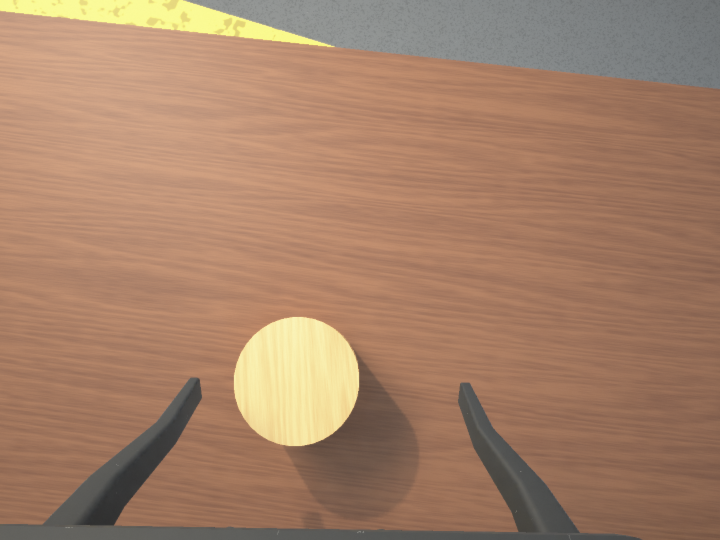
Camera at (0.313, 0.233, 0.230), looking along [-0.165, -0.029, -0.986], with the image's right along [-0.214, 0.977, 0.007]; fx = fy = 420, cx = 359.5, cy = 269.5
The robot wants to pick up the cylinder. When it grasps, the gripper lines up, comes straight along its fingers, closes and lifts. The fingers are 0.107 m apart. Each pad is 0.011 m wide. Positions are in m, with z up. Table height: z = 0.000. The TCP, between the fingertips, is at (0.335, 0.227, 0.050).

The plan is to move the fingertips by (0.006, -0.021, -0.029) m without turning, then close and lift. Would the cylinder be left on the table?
No

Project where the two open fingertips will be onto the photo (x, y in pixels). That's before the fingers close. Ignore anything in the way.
(177, 385) and (399, 389)
